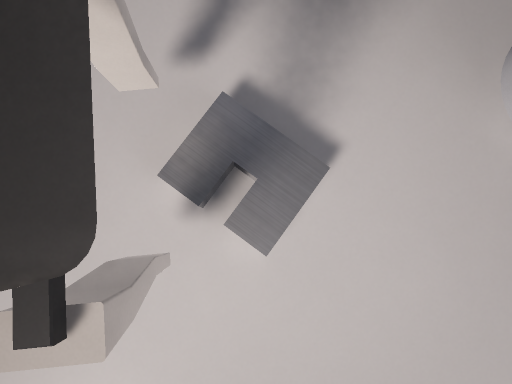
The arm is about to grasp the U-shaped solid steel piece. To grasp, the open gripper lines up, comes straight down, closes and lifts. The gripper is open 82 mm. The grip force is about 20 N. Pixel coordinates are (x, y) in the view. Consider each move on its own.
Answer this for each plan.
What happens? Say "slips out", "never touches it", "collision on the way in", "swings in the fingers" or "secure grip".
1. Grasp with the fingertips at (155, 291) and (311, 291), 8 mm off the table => never touches it
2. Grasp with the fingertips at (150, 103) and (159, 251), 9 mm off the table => slips out
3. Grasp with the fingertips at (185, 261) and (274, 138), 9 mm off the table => collision on the way in
